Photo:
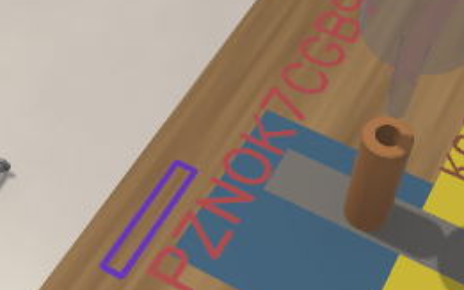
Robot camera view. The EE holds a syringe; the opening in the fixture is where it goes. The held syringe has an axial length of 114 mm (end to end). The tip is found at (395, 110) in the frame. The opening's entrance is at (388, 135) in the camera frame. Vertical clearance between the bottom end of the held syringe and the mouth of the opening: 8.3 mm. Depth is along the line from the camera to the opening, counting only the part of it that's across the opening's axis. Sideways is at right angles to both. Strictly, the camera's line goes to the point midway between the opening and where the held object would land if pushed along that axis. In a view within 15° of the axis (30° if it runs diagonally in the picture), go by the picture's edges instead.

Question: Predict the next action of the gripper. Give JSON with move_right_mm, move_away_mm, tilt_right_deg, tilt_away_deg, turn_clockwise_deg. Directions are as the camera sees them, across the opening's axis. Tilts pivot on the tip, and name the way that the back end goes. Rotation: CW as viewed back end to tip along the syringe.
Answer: {"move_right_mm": 0.0, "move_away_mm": -0.1, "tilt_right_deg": 0, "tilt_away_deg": 0, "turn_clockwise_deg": 0}

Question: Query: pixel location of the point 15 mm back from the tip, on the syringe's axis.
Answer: (410, 61)

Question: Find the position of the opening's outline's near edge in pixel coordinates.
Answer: (385, 145)

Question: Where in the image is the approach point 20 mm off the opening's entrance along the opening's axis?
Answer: (406, 73)

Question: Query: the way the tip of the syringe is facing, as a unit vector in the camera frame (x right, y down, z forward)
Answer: [0.01, 0.60, 0.80]

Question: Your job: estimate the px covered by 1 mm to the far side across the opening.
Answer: 3.8

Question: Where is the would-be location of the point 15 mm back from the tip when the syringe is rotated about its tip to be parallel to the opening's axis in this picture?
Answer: (410, 61)

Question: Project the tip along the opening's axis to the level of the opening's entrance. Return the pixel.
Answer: (388, 135)
